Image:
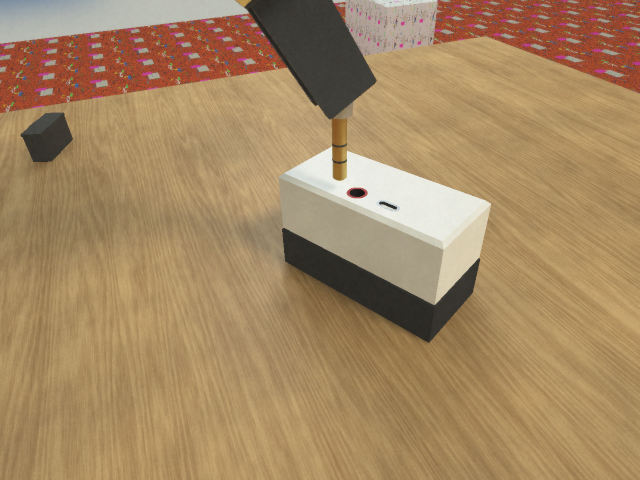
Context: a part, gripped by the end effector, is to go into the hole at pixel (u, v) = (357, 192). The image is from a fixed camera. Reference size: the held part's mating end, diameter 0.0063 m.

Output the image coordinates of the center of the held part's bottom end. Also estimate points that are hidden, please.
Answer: (339,178)
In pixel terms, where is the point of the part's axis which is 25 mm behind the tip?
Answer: (339,125)
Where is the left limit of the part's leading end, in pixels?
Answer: (334,178)
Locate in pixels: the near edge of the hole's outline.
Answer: (357,197)
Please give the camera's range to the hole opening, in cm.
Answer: 21.6 cm
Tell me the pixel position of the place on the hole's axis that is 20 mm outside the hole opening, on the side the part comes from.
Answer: (358,152)
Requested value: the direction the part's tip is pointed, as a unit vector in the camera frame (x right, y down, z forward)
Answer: [0.03, 0.79, 0.61]
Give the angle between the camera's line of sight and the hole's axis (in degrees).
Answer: 58°
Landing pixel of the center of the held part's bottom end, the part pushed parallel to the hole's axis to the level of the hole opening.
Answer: (339,191)
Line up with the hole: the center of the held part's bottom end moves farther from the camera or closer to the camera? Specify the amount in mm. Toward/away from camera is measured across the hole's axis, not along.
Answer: Closer, 1 mm
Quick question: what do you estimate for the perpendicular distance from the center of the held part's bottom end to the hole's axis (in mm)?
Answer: 8 mm
